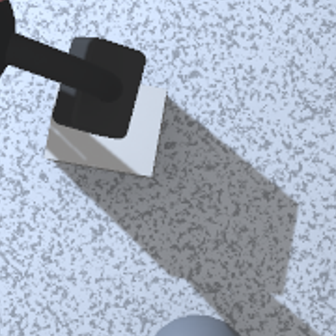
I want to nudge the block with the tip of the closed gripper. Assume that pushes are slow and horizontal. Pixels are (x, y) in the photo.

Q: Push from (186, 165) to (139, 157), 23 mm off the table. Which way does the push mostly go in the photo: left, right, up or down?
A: left

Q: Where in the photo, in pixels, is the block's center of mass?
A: (107, 126)

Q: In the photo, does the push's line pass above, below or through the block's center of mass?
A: Below it

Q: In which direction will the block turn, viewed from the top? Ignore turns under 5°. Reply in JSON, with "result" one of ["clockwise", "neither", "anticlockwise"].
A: {"result": "clockwise"}
